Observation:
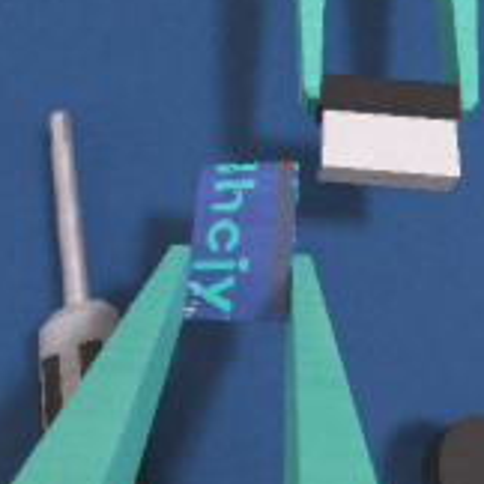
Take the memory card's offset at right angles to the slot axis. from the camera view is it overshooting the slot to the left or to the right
to the left

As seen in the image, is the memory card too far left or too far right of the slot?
Too far left

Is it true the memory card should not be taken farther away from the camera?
No

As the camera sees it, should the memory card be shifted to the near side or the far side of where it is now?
the far side

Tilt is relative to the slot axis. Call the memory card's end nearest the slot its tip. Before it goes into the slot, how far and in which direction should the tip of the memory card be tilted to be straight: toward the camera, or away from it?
4° away from the camera

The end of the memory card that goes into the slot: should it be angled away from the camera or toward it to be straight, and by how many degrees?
Away from the camera, 4°
